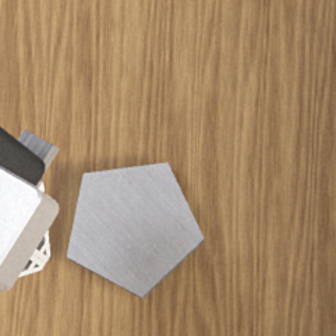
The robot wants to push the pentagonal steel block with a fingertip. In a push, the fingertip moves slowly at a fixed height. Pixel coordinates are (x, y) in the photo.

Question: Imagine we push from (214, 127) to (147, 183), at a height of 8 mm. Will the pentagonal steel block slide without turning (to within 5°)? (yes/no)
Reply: no
